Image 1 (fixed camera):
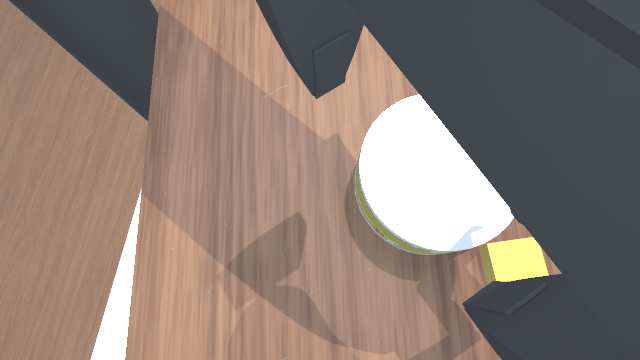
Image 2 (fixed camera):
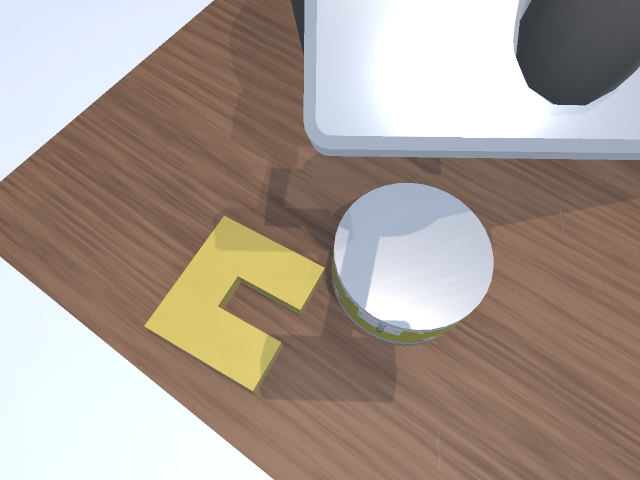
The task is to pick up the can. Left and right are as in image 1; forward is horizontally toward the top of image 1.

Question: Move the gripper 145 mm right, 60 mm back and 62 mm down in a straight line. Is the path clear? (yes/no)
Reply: yes
